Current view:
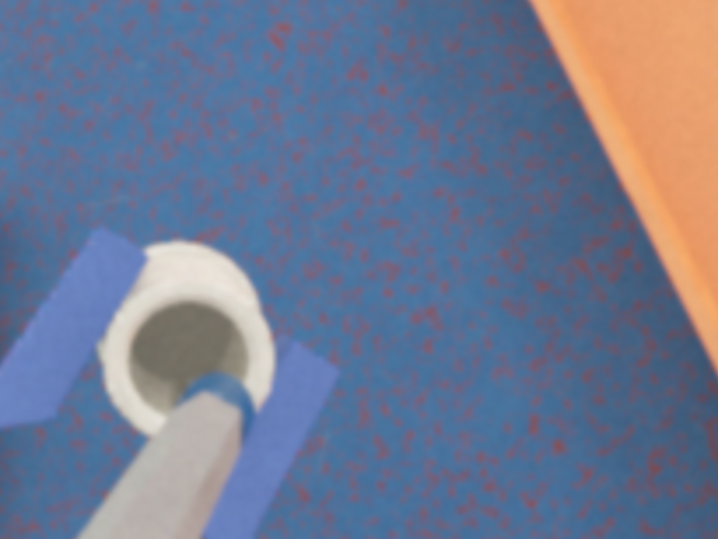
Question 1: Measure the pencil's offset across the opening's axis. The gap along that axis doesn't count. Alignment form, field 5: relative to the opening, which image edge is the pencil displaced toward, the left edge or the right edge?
Right edge

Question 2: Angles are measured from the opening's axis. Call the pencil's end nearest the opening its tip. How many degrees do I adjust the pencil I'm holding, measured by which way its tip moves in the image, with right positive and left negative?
-10.5°

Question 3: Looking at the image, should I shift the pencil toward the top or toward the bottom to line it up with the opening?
Shift it toward the top of the image.

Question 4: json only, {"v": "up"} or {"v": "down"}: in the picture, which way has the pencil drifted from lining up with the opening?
{"v": "down"}

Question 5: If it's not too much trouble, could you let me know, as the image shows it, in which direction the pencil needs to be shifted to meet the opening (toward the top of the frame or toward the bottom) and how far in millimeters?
Toward the top of the frame, 4.4 mm
